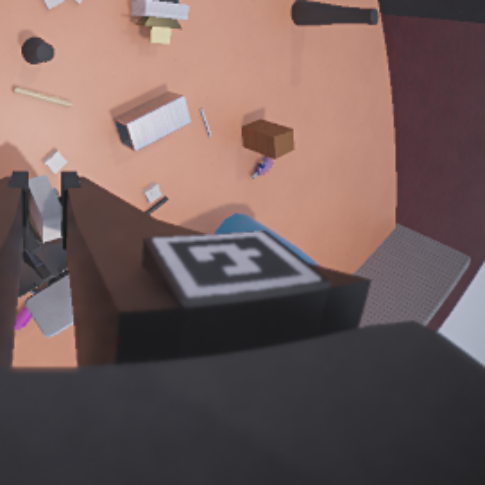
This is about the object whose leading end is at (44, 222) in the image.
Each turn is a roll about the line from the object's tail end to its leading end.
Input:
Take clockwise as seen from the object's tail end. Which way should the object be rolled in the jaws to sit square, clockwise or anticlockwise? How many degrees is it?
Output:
20° clockwise
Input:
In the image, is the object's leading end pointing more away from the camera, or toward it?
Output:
away
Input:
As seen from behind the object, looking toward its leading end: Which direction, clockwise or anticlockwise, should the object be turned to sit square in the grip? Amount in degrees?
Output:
20° clockwise
